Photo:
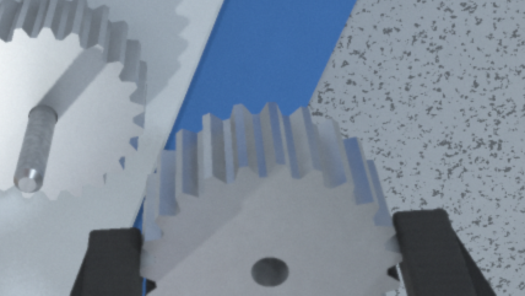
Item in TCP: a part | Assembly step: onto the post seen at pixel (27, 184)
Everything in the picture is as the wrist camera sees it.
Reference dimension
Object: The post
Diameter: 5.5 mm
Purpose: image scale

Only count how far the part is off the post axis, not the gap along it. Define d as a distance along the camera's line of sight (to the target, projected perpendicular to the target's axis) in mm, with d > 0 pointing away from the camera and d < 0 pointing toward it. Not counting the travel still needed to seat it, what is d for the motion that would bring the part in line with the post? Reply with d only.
4.1

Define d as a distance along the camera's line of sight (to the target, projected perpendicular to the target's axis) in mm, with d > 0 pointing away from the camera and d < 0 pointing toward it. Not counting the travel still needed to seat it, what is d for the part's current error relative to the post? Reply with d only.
-4.1
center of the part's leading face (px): (262, 202)
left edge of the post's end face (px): (18, 183)
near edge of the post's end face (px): (27, 177)
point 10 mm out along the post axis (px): (18, 220)
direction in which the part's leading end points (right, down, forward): [0.05, -0.41, 0.91]
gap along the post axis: 6.0 mm
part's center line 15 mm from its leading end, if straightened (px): (269, 262)
